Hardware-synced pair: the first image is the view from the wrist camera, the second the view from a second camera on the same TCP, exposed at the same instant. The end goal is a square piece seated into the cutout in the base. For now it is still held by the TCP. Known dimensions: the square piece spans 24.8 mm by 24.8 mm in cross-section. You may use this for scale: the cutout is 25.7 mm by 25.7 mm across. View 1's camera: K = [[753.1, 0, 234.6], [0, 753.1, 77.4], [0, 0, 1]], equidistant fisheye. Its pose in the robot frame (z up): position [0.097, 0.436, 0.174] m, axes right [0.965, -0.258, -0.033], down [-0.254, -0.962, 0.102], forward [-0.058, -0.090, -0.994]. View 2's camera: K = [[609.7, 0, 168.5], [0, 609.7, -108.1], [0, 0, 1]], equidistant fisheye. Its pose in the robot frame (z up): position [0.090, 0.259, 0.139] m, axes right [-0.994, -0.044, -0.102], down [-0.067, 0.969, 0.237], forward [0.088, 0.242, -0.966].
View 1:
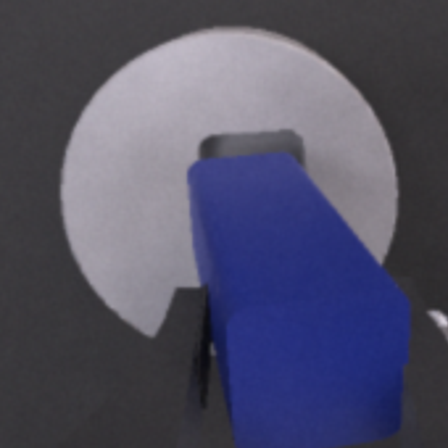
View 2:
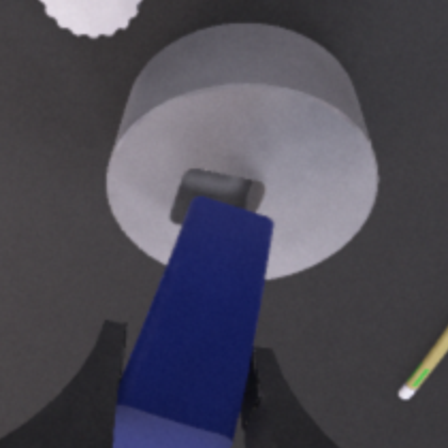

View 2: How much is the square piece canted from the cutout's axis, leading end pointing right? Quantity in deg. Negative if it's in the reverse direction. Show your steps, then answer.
Leading end at (222,236)
50 mm back along its center line: (185,365)
If it were straight, that would be at (214,379)
The difference has a component of 30.1 px left
At about 4.4 px/mm, that's 30.1 / 4.4 = 6.8 mm
Its back end leans asin(6.8 / 50) = 8° that way, so its leading end points right
Answer: 8
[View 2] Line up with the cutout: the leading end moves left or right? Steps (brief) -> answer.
Leading end at (222,236), cutout at (216,204)
Gap along the axis ≈ 15.4 mm
Pushed straight in, it lands at (224,202)
Its miss has a component of 7.3 px right
Scale that way ≈ 3.22 px/mm
Offset = 7.3 / 3.22 = 2.3 mm
Answer: Left
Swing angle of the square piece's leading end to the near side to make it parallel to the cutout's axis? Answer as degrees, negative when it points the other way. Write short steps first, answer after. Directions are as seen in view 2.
If it were straight, the square piece would be seen about 46° from end-on
It's seen about 41° from end-on
Its back end leans 46 - 41 = 5° to the near side, so its leading end points to the far side
Answer: 5
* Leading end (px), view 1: (244,208)
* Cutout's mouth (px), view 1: (253,184)
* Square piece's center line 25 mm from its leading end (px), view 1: (262,248)
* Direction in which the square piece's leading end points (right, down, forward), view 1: [-0.13, -0.15, 0.98]
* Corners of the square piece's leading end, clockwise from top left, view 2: (194,193), (277,219), (249,275), (171,251)
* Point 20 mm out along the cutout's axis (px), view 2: (214,250)
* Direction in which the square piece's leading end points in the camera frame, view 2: [0.24, -0.14, 0.96]
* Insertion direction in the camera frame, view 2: [0.10, -0.24, 0.97]
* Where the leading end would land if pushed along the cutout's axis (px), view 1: (246,191)
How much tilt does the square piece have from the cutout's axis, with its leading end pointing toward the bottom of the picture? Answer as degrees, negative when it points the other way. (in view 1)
-3
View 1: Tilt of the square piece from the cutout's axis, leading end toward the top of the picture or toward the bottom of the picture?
Up
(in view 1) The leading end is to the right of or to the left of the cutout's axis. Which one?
Left
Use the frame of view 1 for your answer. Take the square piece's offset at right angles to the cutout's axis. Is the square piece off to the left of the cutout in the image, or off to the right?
It's off to the left.
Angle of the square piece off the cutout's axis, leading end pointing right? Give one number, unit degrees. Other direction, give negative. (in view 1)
-9
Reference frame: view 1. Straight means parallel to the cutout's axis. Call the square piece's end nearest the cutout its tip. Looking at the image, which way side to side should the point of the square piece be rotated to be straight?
Right
